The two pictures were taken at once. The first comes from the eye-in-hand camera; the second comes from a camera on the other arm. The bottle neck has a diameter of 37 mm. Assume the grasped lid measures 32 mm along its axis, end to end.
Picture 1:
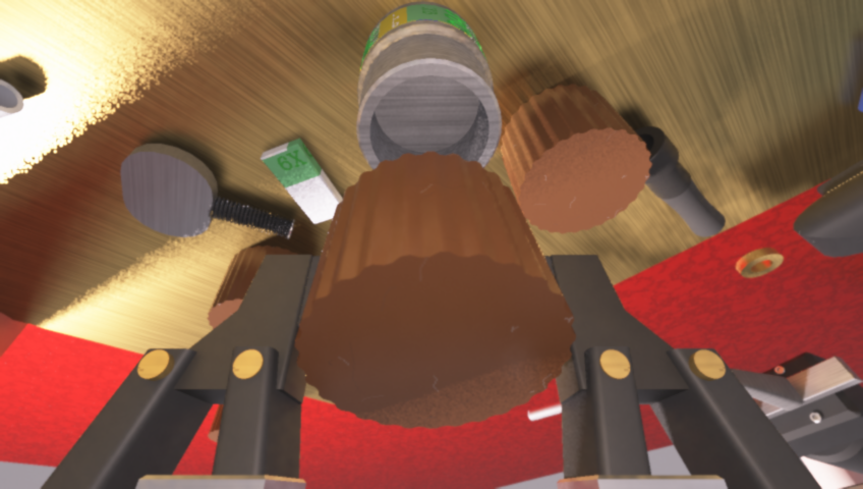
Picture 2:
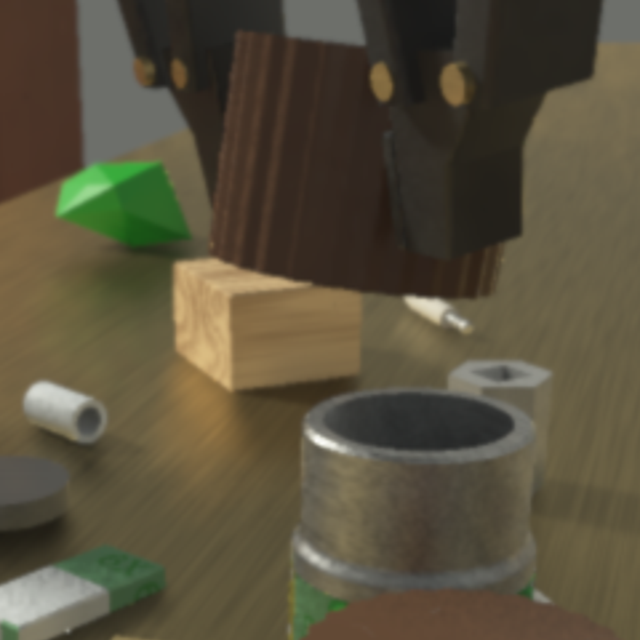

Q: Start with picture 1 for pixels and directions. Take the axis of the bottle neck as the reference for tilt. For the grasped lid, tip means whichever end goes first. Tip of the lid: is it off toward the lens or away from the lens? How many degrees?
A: Away from the lens, 9°
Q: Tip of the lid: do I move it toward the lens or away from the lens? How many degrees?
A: Toward the lens, 9°
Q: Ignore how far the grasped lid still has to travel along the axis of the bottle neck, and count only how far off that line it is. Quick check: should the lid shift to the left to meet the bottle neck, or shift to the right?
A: It should shift to the right.
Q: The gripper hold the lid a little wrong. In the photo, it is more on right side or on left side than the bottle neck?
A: Left side
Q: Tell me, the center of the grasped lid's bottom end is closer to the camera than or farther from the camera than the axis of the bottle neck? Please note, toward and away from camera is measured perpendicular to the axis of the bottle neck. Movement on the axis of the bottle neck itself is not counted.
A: Farther
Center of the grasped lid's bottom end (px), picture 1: (428, 241)
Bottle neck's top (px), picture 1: (429, 136)
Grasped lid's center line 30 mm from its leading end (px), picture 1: (436, 350)
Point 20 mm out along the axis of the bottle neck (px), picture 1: (434, 184)
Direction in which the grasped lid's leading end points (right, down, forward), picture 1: [-0.05, -0.60, 0.80]
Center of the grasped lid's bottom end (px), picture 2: (350, 270)
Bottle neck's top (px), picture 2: (418, 420)
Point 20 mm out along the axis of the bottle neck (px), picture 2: (424, 297)
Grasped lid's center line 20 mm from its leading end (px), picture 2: (372, 134)
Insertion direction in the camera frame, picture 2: [0.03, 0.92, 0.39]
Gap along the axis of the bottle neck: 25 mm
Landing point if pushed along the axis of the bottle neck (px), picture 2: (345, 429)
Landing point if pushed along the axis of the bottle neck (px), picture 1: (423, 177)
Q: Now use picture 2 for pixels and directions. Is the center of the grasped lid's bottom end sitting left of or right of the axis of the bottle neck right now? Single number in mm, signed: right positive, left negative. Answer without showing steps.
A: -11
